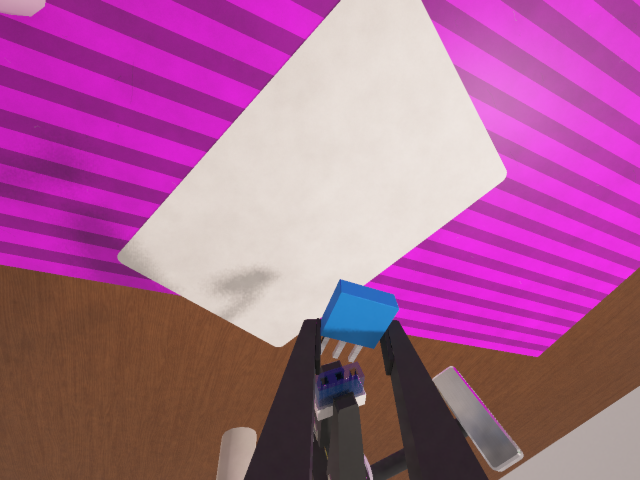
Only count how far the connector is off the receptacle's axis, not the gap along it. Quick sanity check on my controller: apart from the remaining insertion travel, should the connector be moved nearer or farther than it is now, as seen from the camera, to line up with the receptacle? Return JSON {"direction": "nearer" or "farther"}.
{"direction": "farther"}
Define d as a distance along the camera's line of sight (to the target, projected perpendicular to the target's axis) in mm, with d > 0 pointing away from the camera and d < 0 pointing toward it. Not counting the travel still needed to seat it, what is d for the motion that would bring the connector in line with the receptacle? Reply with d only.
1.0
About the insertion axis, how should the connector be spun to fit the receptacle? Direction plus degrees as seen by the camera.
CCW 19°
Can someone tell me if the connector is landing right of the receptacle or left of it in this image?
It's landing left of it.
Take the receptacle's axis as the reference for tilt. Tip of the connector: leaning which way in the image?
Left
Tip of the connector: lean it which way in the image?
Right
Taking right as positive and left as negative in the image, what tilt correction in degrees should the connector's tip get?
19°
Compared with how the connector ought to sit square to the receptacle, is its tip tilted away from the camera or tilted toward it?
Toward it
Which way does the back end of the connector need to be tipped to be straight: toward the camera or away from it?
The back end needs to be tipped toward the camera.
